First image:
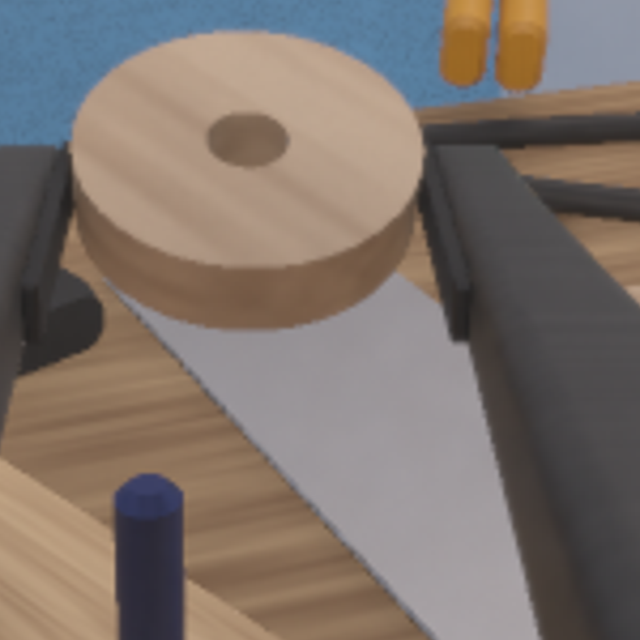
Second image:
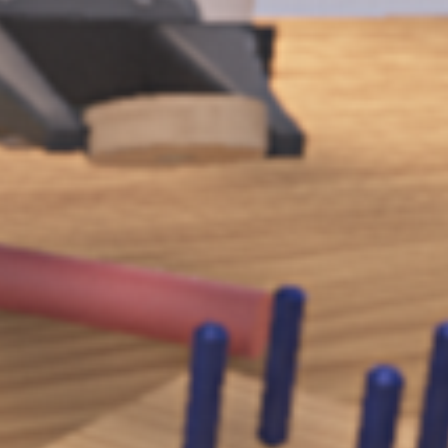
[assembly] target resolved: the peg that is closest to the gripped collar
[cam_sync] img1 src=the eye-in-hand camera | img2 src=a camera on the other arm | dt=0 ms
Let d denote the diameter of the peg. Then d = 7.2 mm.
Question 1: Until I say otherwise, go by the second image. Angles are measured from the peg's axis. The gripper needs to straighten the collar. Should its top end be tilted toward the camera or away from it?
toward

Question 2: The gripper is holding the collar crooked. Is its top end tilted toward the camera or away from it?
away

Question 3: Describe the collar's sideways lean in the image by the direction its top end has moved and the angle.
Left, 7°

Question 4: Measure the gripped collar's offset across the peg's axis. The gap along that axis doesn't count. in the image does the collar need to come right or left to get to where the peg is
right

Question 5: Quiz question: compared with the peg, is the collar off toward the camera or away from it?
Toward it

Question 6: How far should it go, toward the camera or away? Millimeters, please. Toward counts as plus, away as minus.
-2.6 mm

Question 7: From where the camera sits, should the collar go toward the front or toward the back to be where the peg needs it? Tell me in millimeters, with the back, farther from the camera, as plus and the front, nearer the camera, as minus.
+2.6 mm
